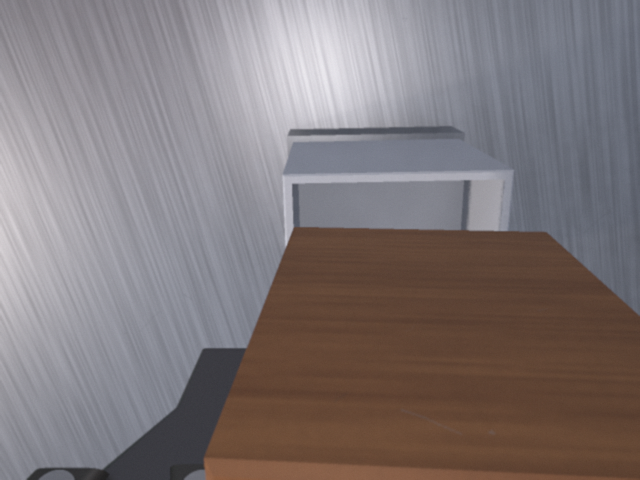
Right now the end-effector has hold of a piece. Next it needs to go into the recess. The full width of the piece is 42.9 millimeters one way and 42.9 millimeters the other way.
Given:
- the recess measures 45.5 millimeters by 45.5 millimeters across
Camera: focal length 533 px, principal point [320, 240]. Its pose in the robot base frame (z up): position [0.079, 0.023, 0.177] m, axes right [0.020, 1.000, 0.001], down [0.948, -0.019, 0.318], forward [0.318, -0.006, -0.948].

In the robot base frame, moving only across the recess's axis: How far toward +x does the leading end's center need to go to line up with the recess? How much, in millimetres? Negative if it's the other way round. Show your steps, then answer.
Move to the right ≈ 0.8 mm, along [-0.32, 0.95, 0.00]
Move further from the camera ≈ -1.4 mm, along [0.95, 0.32, 0.00]
x: 0.8 × -0.32 + -1.4 × 0.95 = -1.6 mm
Answer: -1.6
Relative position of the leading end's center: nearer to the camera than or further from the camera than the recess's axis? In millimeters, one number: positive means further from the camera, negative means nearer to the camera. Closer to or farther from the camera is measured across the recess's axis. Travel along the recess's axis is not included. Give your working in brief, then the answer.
Leading end at [411, 338], recess at [395, 279]
Gap along the axis ≈ 23.9 mm
Pushed straight in, it lands at [393, 286]
Its miss has a component of 5.6 px further from the camera
Scale that way ≈ 4.03 px/mm
Offset = 5.6 / 4.03 = 1.4 mm
Answer: 1.4
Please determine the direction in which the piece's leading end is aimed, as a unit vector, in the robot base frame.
[0.00, 0.07, -1.00]
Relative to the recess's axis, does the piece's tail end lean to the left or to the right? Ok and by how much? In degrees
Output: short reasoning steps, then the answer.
Leading end at [411, 338]
30 mm back along its center line: [432, 449]
If it were straight, that would be at [447, 450]
The difference has a component of 14.5 px to the left
At about 7.6 px/mm, that's 14.5 / 7.6 = 1.9 mm
Its tail end leans asin(1.9 / 30) = 4° that way, so its leading end points to the right
Answer: left, 4°
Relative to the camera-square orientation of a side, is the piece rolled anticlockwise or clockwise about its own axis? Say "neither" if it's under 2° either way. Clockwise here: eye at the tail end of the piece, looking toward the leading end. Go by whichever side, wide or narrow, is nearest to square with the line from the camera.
clockwise
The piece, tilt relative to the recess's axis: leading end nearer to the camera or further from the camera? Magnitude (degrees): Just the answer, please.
further, 1°
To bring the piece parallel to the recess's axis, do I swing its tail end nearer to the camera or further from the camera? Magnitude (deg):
further, 1°
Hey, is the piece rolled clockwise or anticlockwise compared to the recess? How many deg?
clockwise, 1°
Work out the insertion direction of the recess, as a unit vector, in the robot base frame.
[0.00, 0.00, -1.00]
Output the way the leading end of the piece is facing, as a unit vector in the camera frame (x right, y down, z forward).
[0.07, -0.32, 0.95]
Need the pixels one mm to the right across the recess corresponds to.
4.4
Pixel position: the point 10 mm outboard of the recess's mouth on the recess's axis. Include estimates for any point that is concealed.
[402, 298]
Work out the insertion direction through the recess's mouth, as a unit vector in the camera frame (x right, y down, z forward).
[0.00, -0.32, 0.95]
